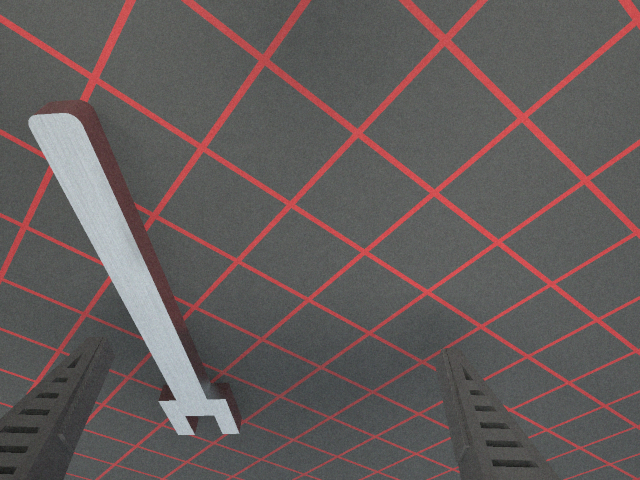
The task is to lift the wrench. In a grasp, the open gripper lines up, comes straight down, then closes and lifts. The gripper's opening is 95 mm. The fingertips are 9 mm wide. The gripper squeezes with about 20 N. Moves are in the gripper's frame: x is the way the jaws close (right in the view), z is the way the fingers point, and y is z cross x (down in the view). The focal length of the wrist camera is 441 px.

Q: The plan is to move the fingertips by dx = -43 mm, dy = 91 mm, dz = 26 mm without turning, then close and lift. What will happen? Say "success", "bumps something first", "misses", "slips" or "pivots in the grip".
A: success
